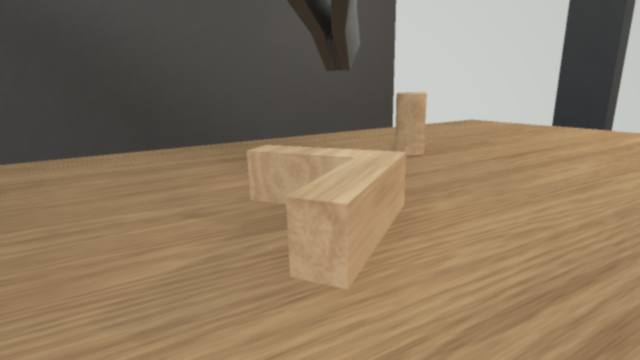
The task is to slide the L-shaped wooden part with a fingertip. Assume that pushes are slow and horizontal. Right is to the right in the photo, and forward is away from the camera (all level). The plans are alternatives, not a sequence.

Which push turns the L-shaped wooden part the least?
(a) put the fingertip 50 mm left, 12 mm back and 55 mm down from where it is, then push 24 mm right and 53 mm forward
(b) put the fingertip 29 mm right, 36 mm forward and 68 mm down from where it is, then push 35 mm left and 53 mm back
(b)

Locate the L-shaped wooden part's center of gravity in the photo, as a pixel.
(334, 189)

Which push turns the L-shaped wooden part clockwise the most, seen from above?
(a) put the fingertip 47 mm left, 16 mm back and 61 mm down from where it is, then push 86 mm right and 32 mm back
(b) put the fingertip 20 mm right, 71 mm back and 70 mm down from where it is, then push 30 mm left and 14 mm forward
(b)

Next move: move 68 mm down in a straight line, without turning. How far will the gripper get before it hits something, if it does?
About 43 mm
